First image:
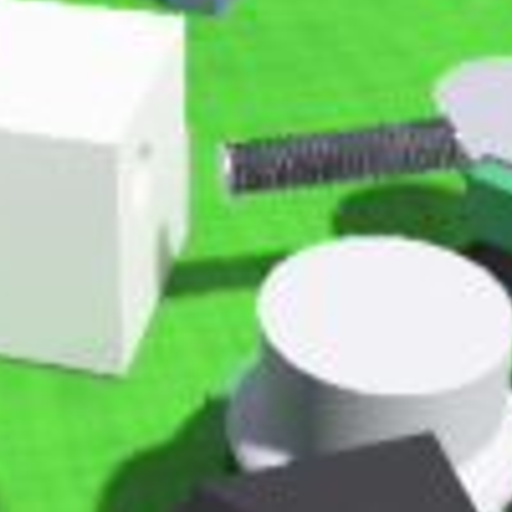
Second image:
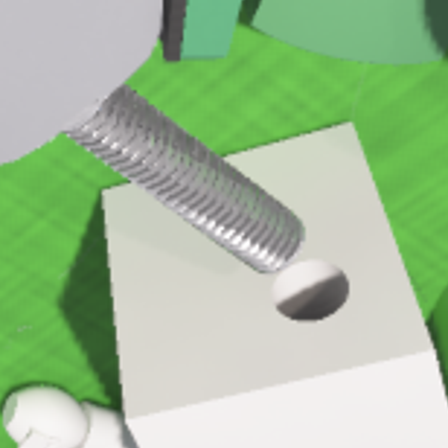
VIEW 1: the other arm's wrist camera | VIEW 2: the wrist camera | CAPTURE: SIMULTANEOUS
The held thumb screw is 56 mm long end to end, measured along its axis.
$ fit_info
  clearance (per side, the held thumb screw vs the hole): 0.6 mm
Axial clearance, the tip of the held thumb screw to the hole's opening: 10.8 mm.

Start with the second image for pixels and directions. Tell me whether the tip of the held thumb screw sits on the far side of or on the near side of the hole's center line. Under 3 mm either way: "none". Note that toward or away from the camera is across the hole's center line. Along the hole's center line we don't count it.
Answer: none

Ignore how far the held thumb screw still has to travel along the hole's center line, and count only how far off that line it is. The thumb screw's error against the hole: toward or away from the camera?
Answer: Toward

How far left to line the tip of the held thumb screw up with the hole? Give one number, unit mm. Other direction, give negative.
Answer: -2

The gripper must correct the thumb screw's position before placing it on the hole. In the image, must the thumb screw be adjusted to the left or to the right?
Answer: To the right

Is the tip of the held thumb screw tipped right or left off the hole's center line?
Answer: right

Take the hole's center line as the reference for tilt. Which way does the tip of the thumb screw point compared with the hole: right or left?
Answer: Right
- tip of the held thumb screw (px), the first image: [222, 170]
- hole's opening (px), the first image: [141, 176]
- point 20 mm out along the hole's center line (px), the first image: [286, 196]
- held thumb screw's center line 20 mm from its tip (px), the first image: [366, 152]
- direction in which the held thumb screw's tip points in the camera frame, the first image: [-0.99, 0.12, -0.09]
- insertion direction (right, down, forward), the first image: [-0.95, -0.12, 0.29]
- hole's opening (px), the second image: [310, 290]
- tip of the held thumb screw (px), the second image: [278, 244]
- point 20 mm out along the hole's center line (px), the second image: [272, 175]
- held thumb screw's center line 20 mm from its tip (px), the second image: [160, 156]
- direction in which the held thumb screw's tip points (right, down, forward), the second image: [0.73, 0.52, 0.45]
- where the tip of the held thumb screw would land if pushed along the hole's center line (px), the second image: [298, 304]
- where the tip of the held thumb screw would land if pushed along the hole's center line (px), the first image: [144, 159]
